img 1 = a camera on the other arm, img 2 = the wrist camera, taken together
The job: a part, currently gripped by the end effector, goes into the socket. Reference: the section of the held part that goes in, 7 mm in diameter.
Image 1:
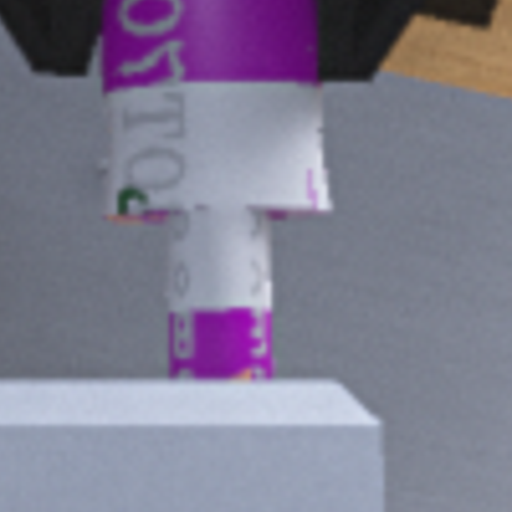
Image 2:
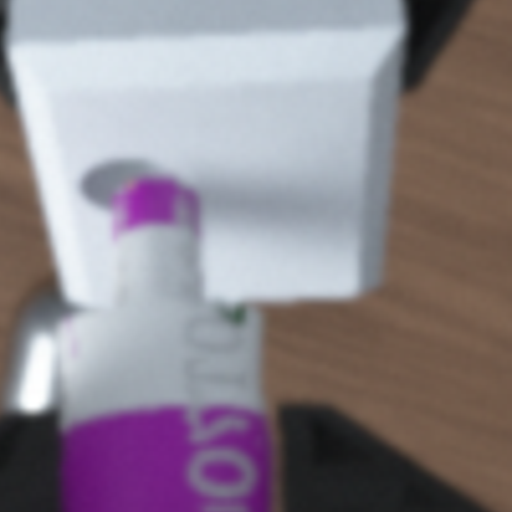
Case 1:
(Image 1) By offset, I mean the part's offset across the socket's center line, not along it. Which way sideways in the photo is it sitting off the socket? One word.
left
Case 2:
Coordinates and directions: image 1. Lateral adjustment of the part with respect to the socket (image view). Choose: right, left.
Right
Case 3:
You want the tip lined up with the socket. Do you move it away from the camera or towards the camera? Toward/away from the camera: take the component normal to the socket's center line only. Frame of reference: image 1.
Towards
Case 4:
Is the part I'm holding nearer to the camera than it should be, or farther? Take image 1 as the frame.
It's farther than it should be.
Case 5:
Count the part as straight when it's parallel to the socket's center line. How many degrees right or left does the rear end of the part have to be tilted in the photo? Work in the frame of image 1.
1.9° right.
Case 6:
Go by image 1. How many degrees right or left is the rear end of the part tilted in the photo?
1.9° left.
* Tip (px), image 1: [221, 382]
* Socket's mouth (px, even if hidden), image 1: [250, 385]
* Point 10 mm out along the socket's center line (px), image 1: [250, 235]
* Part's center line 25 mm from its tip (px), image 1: [210, 17]
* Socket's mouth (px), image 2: [129, 186]
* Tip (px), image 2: [155, 199]
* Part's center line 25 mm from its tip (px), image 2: [167, 497]
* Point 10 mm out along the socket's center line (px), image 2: [128, 297]
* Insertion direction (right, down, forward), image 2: [-0.04, -0.79, 0.61]
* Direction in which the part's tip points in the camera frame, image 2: [-0.08, -0.79, 0.60]
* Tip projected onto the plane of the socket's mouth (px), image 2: [155, 196]
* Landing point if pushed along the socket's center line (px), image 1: [221, 386]
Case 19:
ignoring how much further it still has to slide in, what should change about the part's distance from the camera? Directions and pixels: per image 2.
make it closer
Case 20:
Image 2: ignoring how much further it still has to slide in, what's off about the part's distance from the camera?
it's too far
